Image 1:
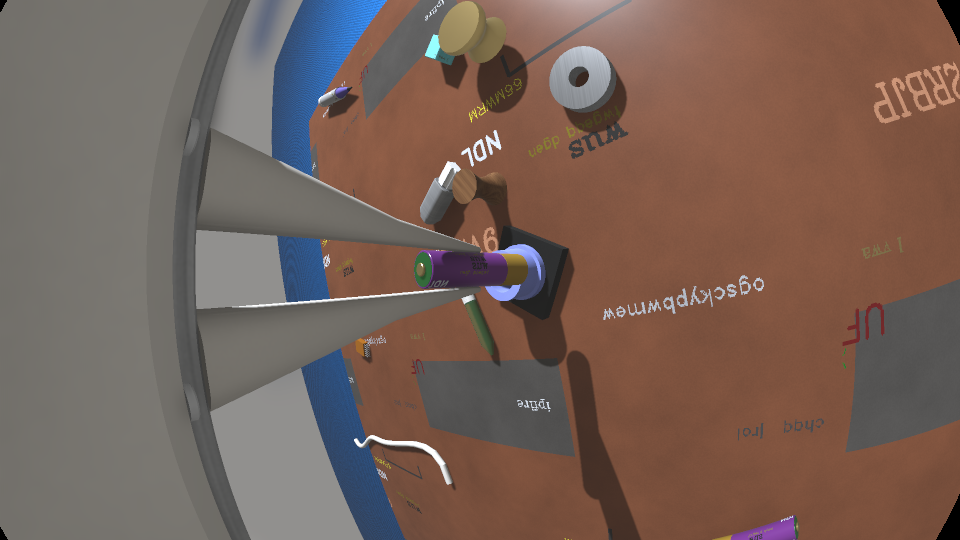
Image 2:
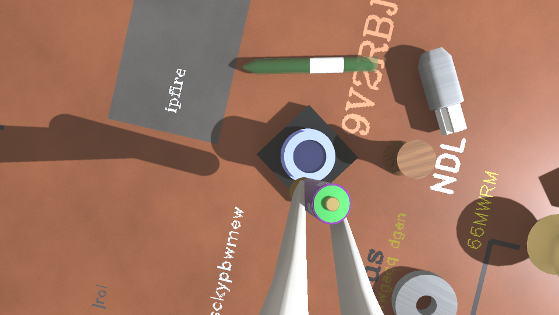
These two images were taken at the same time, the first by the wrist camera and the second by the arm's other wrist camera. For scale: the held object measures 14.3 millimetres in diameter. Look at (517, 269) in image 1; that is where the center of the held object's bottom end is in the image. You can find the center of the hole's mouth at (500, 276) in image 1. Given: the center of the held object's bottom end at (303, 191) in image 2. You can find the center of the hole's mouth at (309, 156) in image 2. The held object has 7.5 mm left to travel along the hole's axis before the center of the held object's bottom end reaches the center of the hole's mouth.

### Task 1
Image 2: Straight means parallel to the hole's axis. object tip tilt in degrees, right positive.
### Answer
-8.1
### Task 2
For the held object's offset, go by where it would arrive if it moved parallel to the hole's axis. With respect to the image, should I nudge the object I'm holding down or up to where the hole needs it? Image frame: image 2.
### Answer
up
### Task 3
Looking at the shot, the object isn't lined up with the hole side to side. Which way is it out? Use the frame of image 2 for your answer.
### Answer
Left
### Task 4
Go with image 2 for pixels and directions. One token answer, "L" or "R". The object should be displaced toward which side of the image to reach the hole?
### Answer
R
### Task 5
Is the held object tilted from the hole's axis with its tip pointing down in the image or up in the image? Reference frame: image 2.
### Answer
Down
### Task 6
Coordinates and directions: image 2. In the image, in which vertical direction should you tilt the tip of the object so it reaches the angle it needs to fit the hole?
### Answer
Up
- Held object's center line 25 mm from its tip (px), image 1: (475, 269)
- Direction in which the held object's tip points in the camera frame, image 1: [0.78, 0.00, 0.62]
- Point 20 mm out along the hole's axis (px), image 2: (312, 157)
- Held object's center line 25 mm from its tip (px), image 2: (315, 196)
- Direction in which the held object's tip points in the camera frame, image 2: [-0.14, 0.02, 0.99]
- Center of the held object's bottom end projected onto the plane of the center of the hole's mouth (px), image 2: (302, 190)
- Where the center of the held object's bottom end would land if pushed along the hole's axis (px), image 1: (526, 267)
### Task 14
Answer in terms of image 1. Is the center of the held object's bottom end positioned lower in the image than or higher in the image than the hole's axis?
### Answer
Higher
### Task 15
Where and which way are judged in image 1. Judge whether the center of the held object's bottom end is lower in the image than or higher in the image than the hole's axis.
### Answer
Higher
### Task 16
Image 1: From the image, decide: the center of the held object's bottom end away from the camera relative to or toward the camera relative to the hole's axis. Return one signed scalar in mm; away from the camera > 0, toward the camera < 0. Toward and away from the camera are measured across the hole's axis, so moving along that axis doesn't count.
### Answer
-18
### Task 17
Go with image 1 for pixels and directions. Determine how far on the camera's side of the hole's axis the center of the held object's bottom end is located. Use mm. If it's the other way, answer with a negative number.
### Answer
+18
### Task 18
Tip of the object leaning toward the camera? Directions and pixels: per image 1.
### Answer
Yes
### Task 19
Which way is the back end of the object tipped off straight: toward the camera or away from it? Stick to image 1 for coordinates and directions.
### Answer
The back end is tipped away from the camera.
